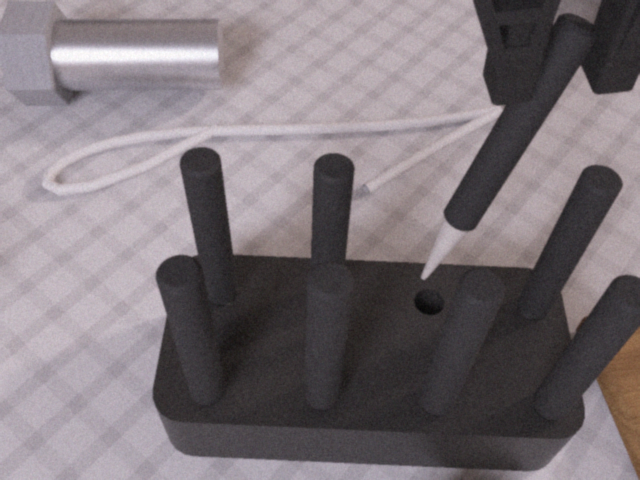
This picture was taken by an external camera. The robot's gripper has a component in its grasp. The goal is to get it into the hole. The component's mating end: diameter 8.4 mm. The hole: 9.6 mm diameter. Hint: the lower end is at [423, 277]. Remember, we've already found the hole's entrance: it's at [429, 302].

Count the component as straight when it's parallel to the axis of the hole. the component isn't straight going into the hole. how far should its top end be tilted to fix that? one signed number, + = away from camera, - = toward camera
-17°

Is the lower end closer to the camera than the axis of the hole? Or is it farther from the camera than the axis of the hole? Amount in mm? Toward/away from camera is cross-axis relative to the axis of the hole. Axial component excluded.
0 mm
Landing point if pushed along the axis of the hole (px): [417, 298]

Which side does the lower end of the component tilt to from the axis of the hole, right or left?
Left

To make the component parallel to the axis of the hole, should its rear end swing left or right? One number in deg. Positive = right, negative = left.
-12
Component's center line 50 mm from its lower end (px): [504, 146]
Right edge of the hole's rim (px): [444, 306]

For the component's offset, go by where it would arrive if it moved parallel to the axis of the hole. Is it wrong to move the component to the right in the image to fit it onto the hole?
No

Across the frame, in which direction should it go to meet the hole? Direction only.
right
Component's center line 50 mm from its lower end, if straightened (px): [454, 165]
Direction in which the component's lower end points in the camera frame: [-0.32, 0.71, 0.63]
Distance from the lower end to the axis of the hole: 4 mm
